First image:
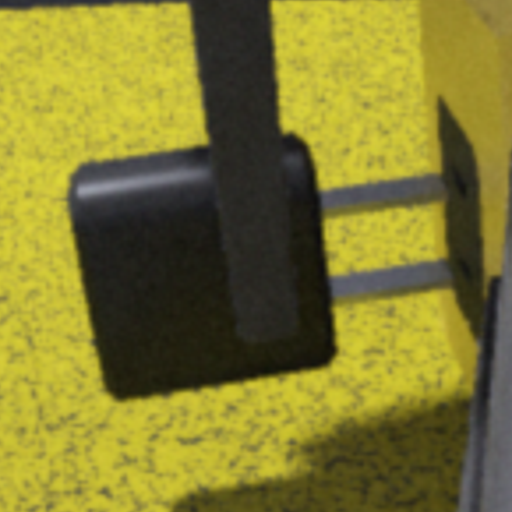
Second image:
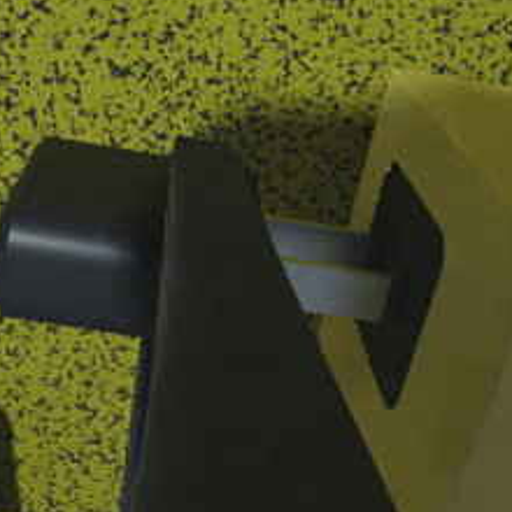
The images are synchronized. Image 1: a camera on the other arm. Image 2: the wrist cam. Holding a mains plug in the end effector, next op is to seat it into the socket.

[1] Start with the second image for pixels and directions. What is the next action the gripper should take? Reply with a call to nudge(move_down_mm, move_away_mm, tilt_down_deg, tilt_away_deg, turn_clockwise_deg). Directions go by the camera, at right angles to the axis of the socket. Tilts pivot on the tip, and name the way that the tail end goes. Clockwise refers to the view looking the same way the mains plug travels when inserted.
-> nudge(0.1, -0.1, 0, 0, 0)
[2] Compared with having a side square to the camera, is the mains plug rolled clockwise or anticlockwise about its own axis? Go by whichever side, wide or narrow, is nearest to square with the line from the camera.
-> clockwise
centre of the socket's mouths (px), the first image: [462, 226]
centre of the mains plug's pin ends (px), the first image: [448, 229]
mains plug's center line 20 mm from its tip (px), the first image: [298, 253]
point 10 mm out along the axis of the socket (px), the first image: [387, 238]
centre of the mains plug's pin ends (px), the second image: [377, 275]
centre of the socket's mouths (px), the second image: [390, 278]
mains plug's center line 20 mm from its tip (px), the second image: [229, 251]
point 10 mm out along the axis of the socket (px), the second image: [317, 266]
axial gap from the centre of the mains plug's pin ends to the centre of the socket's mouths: 2 mm
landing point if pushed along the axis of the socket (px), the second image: [390, 277]
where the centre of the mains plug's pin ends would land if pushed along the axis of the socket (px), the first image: [462, 227]
